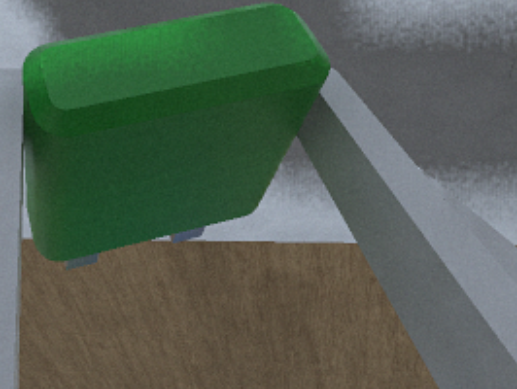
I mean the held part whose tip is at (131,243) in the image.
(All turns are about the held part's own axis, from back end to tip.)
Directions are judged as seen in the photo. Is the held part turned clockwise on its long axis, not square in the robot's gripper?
No
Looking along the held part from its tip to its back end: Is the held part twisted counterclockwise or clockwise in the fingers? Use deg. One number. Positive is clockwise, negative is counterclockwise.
13
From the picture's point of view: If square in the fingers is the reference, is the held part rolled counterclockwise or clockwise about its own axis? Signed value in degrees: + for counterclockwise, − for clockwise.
13
